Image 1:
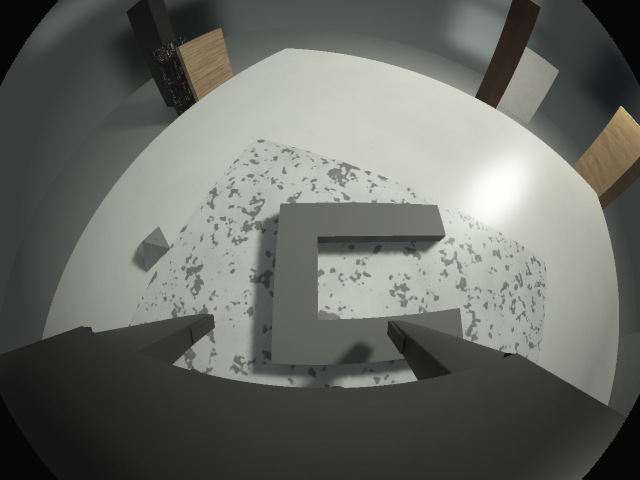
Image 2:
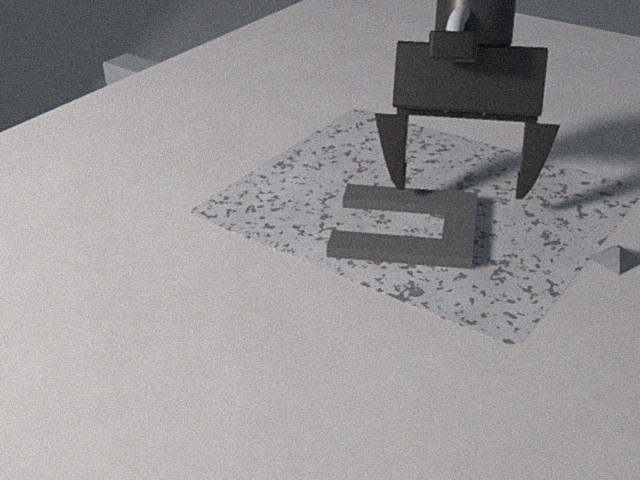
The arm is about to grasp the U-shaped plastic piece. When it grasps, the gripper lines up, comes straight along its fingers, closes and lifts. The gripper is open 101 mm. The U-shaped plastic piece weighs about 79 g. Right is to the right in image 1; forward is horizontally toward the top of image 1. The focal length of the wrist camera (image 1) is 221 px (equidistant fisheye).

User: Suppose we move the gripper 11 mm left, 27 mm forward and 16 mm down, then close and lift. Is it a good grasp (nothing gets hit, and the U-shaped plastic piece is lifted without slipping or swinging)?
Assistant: Yes
